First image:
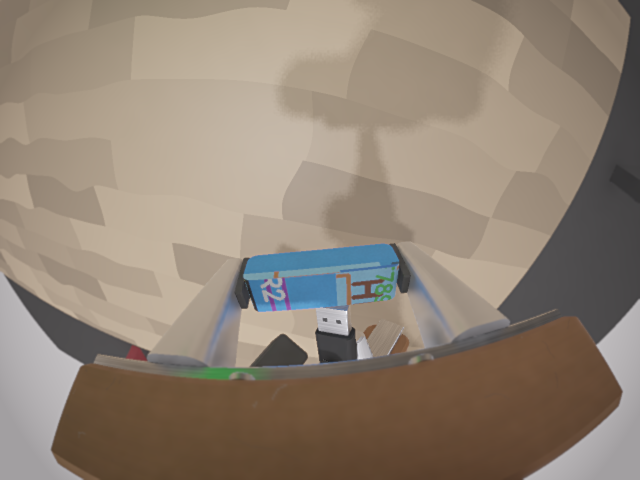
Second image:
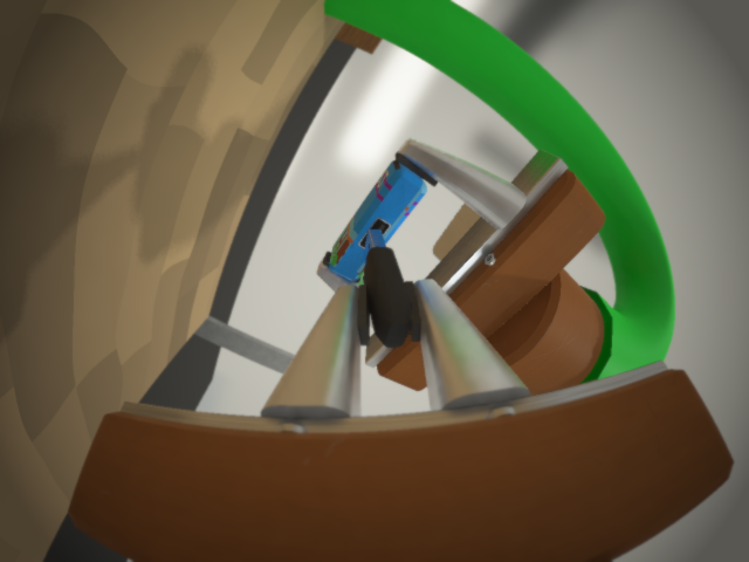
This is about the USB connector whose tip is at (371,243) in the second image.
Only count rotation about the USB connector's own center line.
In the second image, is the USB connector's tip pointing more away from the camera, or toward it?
away
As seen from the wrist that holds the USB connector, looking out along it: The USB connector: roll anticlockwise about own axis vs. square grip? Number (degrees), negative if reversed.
-15
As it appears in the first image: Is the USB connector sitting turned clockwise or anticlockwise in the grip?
anticlockwise
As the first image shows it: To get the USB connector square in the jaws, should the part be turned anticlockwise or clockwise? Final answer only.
clockwise
